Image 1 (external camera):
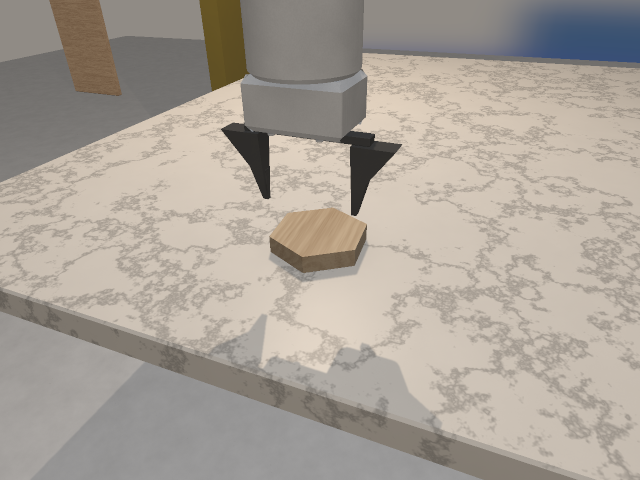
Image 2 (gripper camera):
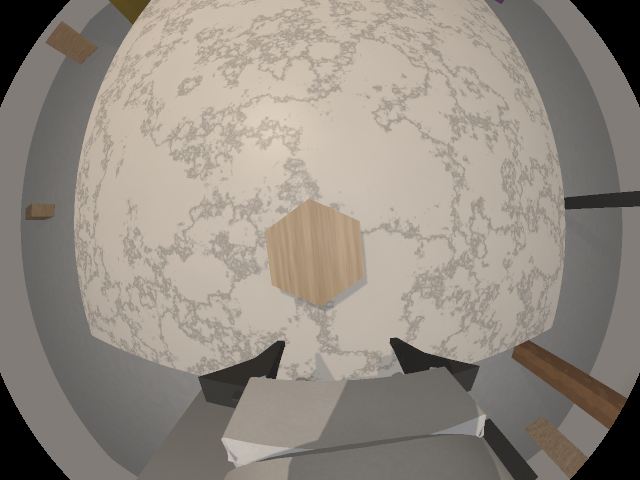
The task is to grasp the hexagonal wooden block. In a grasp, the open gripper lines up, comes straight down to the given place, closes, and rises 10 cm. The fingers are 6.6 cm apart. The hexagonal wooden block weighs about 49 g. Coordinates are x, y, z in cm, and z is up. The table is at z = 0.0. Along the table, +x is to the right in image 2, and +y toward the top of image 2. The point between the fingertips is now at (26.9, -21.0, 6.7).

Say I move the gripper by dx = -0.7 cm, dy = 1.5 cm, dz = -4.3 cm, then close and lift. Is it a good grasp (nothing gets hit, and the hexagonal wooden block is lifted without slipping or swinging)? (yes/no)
no

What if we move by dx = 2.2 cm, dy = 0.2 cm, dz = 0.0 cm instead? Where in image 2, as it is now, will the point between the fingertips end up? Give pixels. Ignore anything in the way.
(373, 339)

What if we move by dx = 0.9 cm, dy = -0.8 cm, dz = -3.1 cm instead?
(346, 331)

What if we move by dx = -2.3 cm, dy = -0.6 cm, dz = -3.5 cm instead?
(304, 327)

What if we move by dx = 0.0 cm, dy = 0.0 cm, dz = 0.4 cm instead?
(338, 347)

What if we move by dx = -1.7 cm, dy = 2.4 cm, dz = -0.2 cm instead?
(309, 307)

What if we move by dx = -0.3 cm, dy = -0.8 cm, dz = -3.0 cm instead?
(331, 333)

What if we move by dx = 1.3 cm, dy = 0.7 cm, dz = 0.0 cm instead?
(359, 333)
